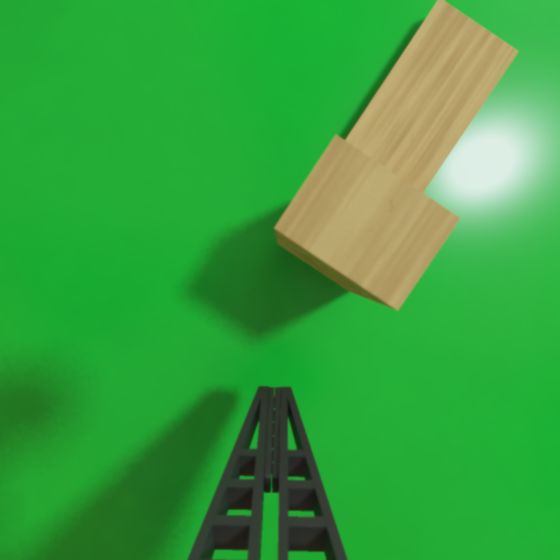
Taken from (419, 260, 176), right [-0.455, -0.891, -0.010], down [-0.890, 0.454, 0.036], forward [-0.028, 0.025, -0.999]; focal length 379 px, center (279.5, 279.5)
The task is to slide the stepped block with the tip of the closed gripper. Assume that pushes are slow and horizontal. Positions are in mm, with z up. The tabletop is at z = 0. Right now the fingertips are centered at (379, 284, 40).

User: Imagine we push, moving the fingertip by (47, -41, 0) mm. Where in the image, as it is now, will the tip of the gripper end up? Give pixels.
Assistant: (316, 227)

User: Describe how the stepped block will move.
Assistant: It slides, and turns clockwise by about 5° (seen from above).
